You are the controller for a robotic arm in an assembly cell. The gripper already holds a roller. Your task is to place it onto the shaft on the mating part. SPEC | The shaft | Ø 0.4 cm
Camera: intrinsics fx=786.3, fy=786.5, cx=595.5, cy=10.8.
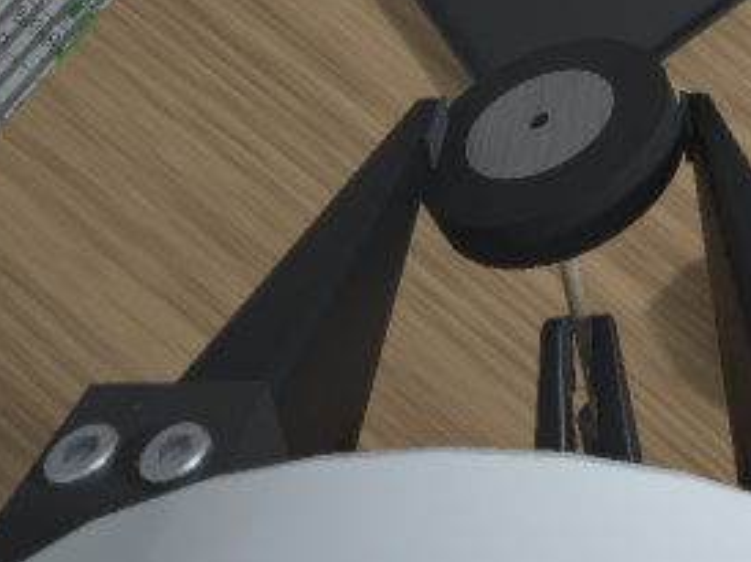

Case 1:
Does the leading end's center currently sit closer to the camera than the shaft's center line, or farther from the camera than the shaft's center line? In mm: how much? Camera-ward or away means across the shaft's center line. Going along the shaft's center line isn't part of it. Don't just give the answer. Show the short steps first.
Leading end at (561, 164), shaft at (566, 259)
Gap along the axis ≈ 26.6 mm
Pushed straight on, it lands at (582, 268)
Its miss has a component of 13.0 px closer to the camera
Scale that way ≈ 3.46 px/mm
Offset = 13.0 / 3.46 = 3.8 mm
So: 3.8 mm closer
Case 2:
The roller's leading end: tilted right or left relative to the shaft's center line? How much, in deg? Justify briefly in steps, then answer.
Leading end at (561, 164)
10 mm back along its center line: (541, 125)
If it were straight, that would be at (552, 121)
The difference has a component of 11.6 px left
At about 5.44 px/mm, that's 11.6 / 5.44 = 2.1 mm
Its back end leans asin(2.1 / 10) = 12° that way, so its leading end points right
So: 12 deg right
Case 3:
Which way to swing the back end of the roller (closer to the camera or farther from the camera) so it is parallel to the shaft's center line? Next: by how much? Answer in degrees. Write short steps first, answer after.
If it were straight, the roller would be seen about 54° from end-on
It's seen about 53° from end-on
Its back end leans 54 - 53 = 1° closer to the camera, so its leading end points farther from the camera
So: 1 deg farther
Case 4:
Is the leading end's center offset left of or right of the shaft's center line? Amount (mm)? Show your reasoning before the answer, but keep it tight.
Leading end at (561, 164), shaft at (566, 259)
Gap along the axis ≈ 26.6 mm
Pushed straight on, it lands at (582, 268)
Its miss has a component of 13.5 px right
Scale that way ≈ 4.85 px/mm
Offset = 13.5 / 4.85 = 2.8 mm
So: 2.8 mm right
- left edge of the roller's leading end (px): (440, 215)
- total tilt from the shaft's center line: 12 deg
